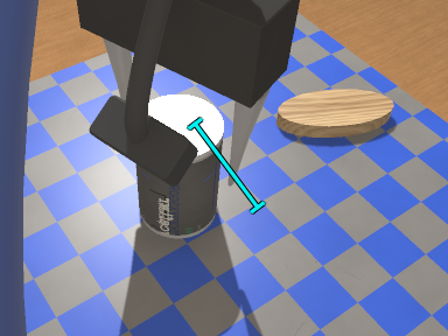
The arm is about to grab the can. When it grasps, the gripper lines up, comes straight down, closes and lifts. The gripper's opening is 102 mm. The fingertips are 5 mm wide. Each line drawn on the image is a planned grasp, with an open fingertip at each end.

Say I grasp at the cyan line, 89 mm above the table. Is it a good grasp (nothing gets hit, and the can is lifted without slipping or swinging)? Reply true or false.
false
